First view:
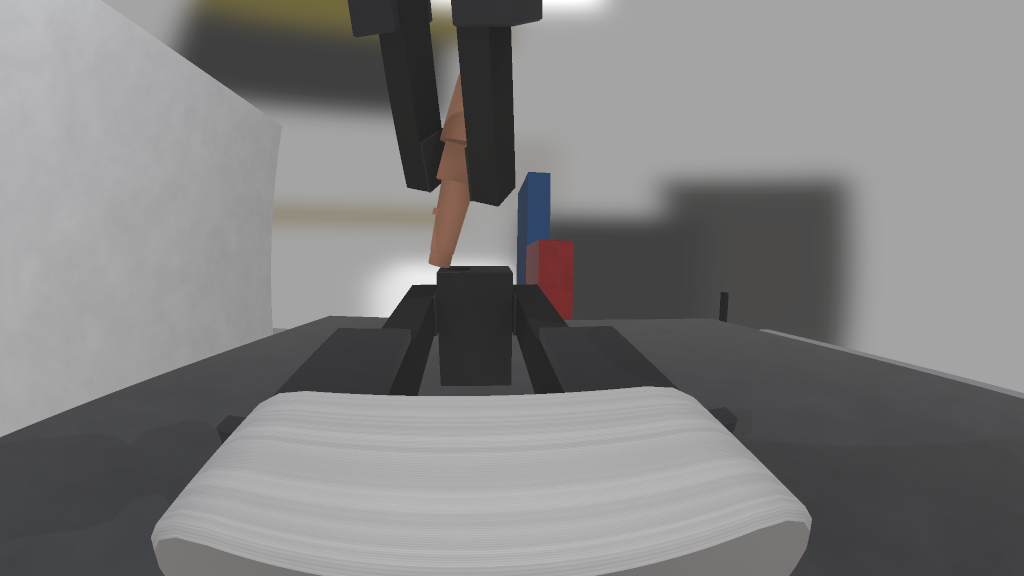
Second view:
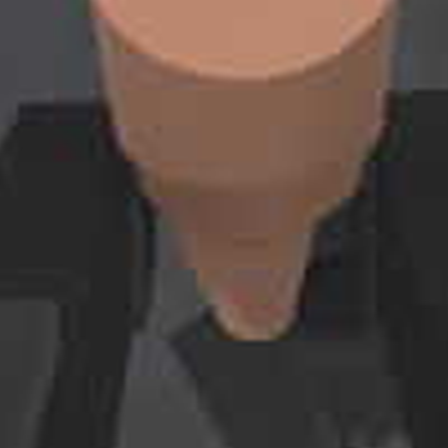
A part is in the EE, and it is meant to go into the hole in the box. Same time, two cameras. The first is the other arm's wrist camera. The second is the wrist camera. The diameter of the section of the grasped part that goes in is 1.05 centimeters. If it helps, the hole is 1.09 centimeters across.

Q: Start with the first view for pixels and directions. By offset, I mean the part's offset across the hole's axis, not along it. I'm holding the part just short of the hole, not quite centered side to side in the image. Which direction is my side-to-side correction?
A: Rightward.

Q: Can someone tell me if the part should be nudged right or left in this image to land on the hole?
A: It should be nudged right.

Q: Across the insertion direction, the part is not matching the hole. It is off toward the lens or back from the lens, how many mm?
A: Back from the lens, 4.9 mm.

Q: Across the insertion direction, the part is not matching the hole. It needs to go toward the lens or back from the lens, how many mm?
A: Toward the lens, 4.9 mm.

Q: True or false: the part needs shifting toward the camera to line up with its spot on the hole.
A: True

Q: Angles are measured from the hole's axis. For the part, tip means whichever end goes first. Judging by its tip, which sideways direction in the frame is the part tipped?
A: Left

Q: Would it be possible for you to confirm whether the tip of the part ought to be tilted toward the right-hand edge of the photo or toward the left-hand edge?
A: It ought to be tilted toward the right-hand edge.
